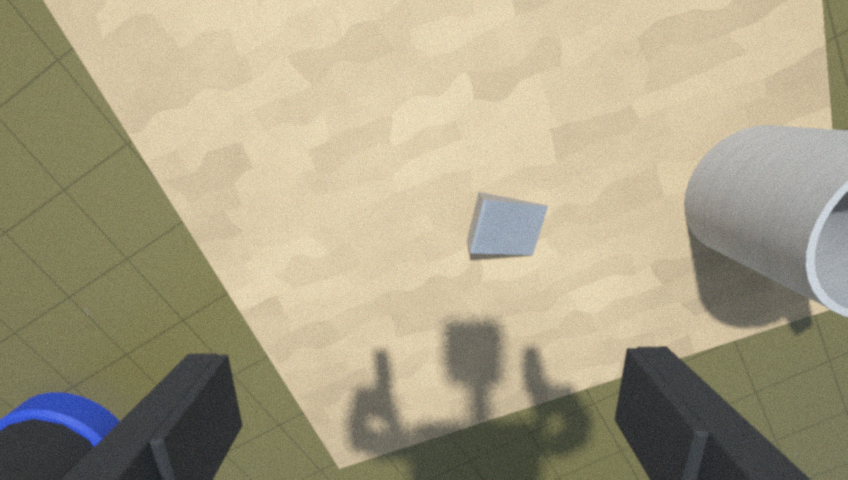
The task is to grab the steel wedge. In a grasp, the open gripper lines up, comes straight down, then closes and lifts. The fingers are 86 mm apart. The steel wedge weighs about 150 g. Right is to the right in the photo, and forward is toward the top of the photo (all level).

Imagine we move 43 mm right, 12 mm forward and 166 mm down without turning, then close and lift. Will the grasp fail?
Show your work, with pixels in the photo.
Open fingertips: [424, 187] and [567, 184]
Their height above the table: 9 mm
Way in: clear.
The fingers overlap it by 13 mm from their tips.
They only catch its edge, so the first finger pushes it aside.
Answer: Yes.

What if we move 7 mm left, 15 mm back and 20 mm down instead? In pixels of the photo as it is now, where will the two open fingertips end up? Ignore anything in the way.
[251, 384] and [554, 379]

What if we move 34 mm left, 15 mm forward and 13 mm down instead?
[112, 302] and [466, 296]

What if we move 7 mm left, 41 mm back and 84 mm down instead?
[315, 339] and [505, 336]

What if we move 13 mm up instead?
[208, 435] and [648, 428]

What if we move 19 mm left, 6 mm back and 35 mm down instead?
[228, 331] and [504, 327]

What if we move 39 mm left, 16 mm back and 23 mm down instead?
[144, 380] and [439, 376]

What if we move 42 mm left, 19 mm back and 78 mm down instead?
[223, 300] and [426, 297]
